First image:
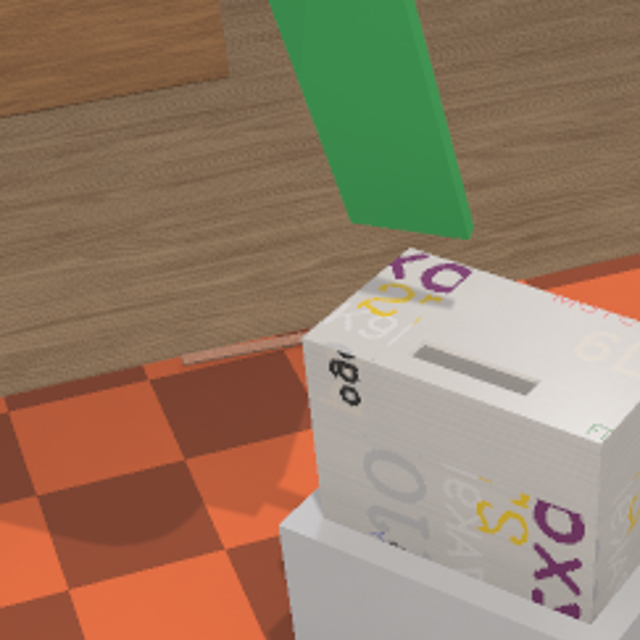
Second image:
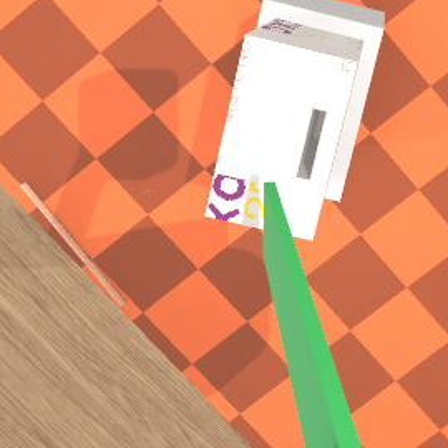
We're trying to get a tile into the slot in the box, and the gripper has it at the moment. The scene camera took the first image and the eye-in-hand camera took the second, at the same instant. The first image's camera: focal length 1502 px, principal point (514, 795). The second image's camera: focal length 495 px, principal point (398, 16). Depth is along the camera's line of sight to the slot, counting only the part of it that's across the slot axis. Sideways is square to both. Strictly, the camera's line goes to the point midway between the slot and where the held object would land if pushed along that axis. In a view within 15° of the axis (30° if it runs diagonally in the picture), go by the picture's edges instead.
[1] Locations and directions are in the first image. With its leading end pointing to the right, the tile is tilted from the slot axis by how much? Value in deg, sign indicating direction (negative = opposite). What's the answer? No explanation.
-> 10.3
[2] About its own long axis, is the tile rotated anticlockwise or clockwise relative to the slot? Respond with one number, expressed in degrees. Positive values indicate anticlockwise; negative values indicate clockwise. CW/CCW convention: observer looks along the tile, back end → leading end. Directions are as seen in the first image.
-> 11.4
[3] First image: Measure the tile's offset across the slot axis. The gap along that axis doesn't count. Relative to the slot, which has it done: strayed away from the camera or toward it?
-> away
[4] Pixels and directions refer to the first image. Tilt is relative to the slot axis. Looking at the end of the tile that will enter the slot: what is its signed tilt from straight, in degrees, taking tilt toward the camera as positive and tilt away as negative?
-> -19.3°
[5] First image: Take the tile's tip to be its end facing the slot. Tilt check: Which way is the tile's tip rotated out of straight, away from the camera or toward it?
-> The tip is rotated 19.3° away from the camera.
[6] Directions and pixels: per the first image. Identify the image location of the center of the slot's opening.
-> (473, 367)
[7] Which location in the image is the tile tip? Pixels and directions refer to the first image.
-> (412, 225)
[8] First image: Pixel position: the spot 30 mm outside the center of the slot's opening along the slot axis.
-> (470, 202)
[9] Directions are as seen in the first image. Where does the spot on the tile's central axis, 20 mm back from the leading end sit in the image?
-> (383, 136)
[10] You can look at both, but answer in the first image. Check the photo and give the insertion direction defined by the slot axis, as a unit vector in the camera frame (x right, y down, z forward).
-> [0.00, 0.65, 0.76]
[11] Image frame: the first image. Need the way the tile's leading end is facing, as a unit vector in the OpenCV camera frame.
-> [0.16, 0.35, 0.92]
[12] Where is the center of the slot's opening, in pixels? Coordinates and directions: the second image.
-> (310, 145)
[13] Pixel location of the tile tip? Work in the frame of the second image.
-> (268, 217)
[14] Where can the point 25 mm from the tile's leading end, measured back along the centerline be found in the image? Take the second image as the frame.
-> (284, 276)
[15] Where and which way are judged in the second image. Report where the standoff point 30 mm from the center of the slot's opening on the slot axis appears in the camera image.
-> (292, 190)
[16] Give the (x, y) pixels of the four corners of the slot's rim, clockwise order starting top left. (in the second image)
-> (312, 109), (326, 112), (309, 180), (296, 177)
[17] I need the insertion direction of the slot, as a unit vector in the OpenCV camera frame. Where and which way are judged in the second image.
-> [-0.02, -0.12, 0.99]
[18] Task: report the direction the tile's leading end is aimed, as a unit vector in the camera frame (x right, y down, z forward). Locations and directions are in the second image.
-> [-0.38, -0.17, 0.91]
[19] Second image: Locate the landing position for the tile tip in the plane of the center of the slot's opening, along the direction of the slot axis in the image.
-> (283, 185)
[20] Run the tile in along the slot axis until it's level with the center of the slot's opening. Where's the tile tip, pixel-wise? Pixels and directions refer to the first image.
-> (417, 327)
